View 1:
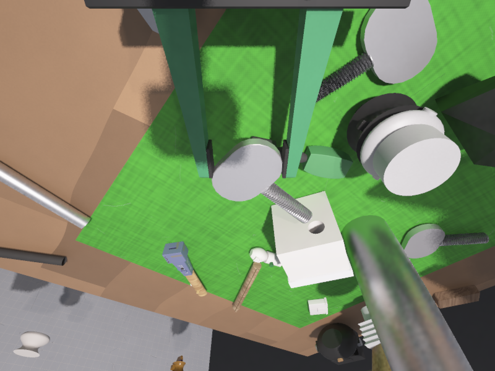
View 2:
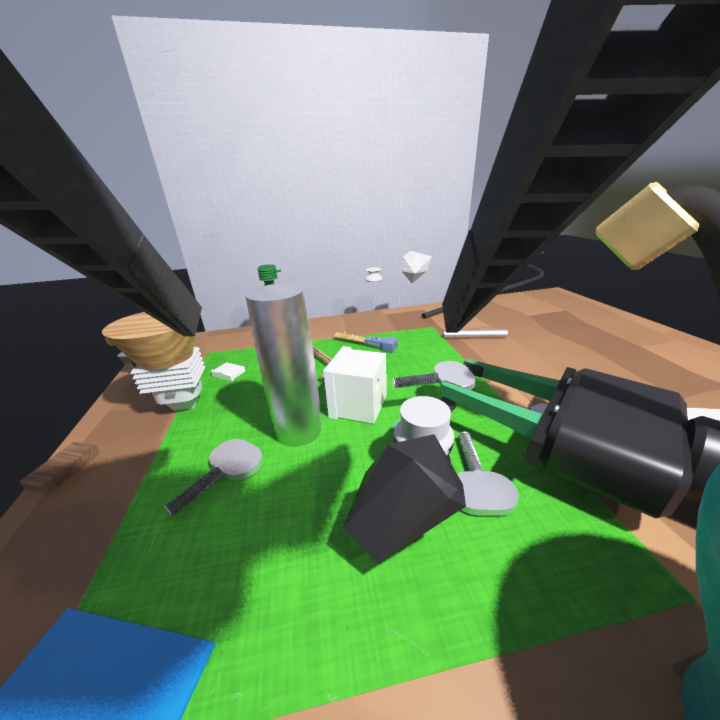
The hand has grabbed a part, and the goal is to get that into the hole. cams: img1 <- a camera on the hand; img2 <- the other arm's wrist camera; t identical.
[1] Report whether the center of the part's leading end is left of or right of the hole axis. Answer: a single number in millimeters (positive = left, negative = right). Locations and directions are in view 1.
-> +3.1
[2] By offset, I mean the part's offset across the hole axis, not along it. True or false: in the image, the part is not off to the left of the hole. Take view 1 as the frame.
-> False
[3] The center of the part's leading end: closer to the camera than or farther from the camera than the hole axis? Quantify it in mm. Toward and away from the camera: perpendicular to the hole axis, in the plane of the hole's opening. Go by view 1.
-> closer, 0.5 mm
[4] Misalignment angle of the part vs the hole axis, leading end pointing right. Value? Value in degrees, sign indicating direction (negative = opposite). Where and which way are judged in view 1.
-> +26
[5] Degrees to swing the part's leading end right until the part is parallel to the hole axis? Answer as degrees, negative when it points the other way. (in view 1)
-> -26
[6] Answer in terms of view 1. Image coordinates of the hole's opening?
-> [316, 227]
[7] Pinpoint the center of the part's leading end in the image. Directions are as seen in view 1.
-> [306, 217]
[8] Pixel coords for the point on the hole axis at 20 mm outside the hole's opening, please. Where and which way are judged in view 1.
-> [308, 202]
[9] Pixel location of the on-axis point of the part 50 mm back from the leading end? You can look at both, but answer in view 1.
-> [236, 164]
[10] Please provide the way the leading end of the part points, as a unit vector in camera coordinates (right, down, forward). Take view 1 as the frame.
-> [0.73, 0.52, 0.45]
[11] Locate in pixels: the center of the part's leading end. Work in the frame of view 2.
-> [393, 383]
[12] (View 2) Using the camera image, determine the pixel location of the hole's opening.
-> [377, 384]
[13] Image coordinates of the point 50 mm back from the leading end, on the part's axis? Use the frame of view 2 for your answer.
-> [462, 374]
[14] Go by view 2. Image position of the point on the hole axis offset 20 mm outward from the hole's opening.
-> [406, 388]
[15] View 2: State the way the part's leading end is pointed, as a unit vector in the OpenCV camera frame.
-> [-0.99, 0.12, -0.09]
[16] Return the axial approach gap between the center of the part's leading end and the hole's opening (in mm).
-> 10.5 mm
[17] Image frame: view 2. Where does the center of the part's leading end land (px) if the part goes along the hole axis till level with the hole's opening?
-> [378, 381]
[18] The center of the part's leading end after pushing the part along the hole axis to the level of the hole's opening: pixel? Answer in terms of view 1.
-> [310, 229]
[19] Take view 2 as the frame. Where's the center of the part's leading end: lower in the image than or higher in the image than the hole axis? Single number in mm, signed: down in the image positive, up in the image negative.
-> -2.3
